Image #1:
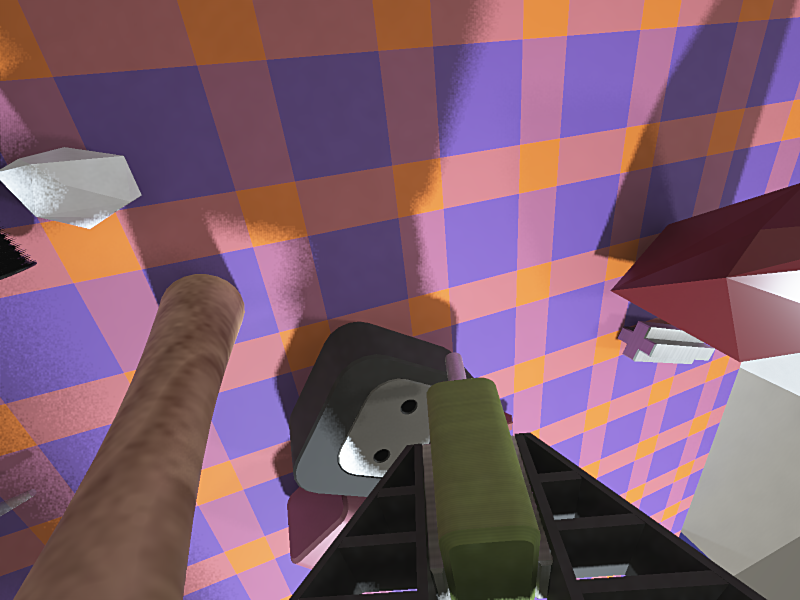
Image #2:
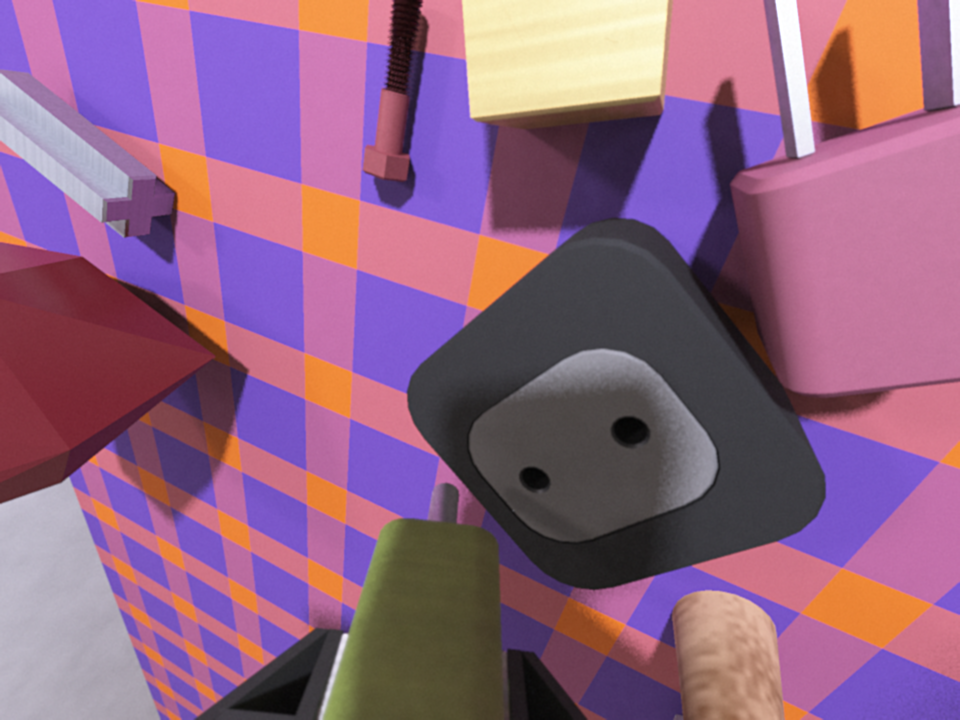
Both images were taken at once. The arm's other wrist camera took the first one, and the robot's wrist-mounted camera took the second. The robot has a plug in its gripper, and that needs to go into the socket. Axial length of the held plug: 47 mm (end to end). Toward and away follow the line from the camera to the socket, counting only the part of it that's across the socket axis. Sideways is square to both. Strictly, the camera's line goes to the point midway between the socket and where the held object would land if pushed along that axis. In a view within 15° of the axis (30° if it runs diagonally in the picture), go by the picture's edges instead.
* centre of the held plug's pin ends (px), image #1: [456, 383]
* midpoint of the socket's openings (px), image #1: [395, 431]
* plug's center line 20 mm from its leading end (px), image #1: [467, 448]
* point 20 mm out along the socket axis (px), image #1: [419, 485]
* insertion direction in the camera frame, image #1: [-0.33, -0.38, 0.86]
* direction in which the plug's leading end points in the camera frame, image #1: [0.00, -0.55, 0.84]
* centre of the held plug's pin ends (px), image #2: [440, 536]
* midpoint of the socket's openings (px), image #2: [578, 458]
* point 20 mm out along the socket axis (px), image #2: [548, 555]
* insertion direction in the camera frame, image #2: [0.37, -0.40, 0.84]
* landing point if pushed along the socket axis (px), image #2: [462, 499]
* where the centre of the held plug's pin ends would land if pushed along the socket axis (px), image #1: [441, 364]

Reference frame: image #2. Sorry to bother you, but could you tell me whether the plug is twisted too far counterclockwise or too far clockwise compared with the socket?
Counterclockwise

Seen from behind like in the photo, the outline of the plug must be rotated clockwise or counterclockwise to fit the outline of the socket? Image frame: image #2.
clockwise

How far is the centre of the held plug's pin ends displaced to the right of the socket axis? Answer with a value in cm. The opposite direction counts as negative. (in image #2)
-1.5

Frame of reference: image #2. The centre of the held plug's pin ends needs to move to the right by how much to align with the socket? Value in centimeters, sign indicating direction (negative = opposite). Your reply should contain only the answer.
1.5

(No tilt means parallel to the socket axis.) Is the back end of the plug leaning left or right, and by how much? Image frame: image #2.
Right, 19°

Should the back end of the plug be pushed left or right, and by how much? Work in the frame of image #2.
Left, 19°

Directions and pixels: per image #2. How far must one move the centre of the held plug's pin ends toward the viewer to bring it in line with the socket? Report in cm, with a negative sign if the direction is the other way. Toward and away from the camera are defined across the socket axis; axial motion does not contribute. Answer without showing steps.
2.1

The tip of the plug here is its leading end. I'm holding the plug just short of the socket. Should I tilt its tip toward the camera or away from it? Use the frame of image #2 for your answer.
Toward the camera.
